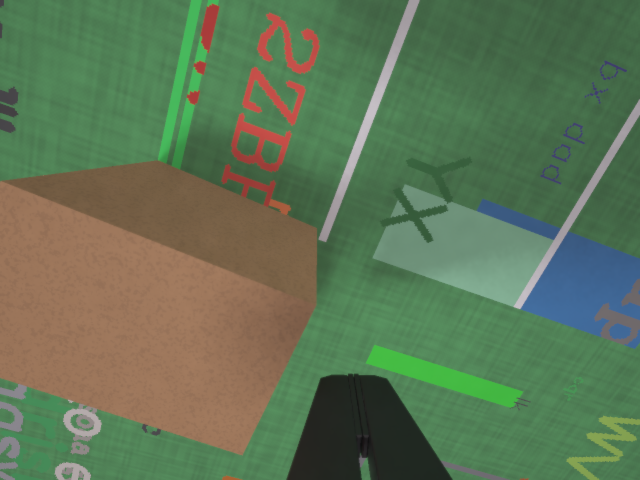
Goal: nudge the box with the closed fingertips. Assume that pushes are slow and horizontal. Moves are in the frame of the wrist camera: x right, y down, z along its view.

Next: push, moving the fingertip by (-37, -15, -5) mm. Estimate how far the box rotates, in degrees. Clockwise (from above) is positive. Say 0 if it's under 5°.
0

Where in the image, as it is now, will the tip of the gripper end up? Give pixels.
(204, 329)
